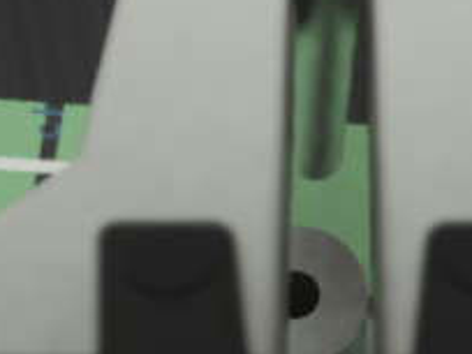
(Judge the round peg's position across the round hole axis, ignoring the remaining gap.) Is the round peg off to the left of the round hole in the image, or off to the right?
It's off to the right.

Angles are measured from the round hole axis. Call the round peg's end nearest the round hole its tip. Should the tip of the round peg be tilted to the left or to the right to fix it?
The tip should be tilted to the right.

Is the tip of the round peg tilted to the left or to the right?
The tip is tilted to the left.

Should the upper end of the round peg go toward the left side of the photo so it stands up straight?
Yes
